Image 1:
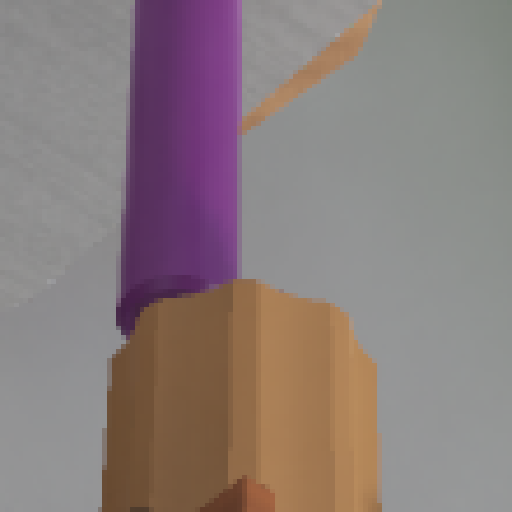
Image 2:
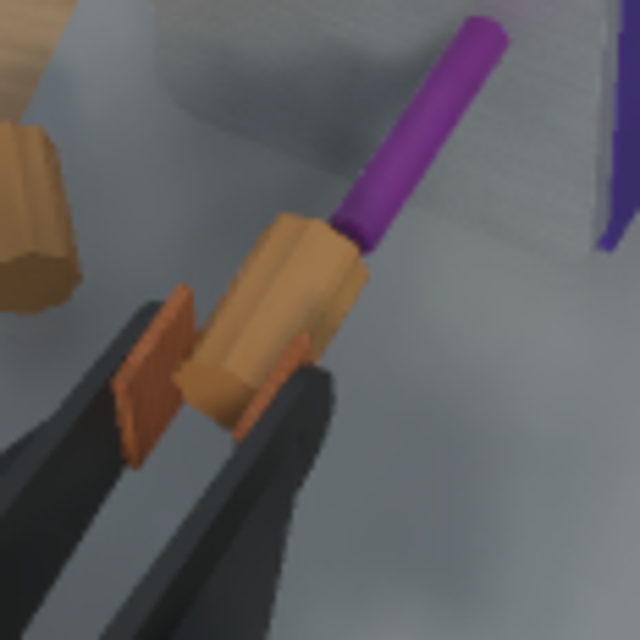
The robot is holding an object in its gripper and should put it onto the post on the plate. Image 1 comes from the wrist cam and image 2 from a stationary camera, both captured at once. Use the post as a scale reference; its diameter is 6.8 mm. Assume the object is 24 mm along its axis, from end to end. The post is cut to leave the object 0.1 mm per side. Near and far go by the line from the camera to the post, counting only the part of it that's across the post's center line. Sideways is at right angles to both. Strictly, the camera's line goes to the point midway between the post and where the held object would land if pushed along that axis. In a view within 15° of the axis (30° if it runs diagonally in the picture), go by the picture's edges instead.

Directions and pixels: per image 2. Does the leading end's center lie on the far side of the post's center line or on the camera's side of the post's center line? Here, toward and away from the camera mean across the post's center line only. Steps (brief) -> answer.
Image 2: leading end at (318, 250), post at (348, 239)
Image 1: leading end at (242, 365), post at (177, 324)
Let g be the gap along the axis, d the offset away from image 2's camera, and s the offset to the right in image 2
s ≈ -2.3 mm
In image 2 it looks 3.1 mm out along the axis: 0.85 g + 0.53 d = 3.1
In image 1 it looks 3.5 mm across the axis (right is positive): -0.86 d + 0.5 s = 3.5
Solving: g = 7.0 mm, d = -5.4 mm
=> camera's side
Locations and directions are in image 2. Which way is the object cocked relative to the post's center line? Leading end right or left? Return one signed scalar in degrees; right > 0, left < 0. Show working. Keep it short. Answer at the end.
Leading end at (318, 250)
20 mm back along its center line: (241, 375)
If it were straight, that would be at (237, 370)
The difference has a component of 5.9 px right
At about 8.52 px/mm, that's 5.9 / 8.52 = 0.7 mm
Its back end leans asin(0.7 / 20) = 2° that way, so its leading end points left
=> -2
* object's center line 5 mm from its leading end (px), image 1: (241, 442)
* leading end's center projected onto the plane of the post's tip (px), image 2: (345, 210)
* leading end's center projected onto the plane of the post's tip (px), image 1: (243, 266)
